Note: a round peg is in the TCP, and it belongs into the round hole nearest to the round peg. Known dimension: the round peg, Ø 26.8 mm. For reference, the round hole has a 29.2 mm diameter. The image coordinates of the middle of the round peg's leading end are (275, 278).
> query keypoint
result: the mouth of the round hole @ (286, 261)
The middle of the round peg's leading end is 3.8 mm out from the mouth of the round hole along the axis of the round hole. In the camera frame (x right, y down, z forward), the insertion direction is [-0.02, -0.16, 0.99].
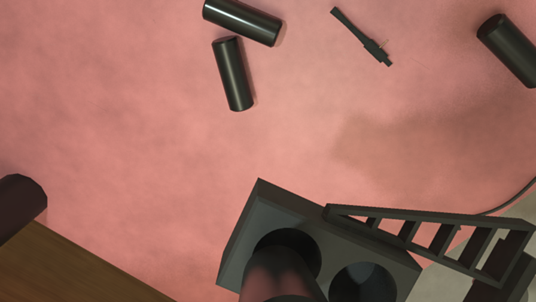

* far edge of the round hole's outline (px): (290, 294)
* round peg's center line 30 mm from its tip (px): (280, 300)
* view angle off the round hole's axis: 26°
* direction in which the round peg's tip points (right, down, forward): [-0.03, 0.09, 1.00]
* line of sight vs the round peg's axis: 14°
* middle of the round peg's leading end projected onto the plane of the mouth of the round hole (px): (275, 273)

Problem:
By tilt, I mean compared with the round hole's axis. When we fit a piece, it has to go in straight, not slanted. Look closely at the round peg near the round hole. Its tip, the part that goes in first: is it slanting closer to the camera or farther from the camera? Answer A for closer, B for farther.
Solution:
B

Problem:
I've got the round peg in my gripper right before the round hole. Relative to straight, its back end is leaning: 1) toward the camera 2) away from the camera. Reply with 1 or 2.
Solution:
1

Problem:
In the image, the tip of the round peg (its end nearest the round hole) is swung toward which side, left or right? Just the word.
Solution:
left

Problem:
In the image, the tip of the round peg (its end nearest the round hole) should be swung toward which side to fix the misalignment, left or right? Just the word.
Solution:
right

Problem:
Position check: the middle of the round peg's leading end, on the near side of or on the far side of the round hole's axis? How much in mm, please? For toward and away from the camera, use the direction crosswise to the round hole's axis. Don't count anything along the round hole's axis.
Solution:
far side, 5 mm

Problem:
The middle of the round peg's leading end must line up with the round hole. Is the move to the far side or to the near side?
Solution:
near side
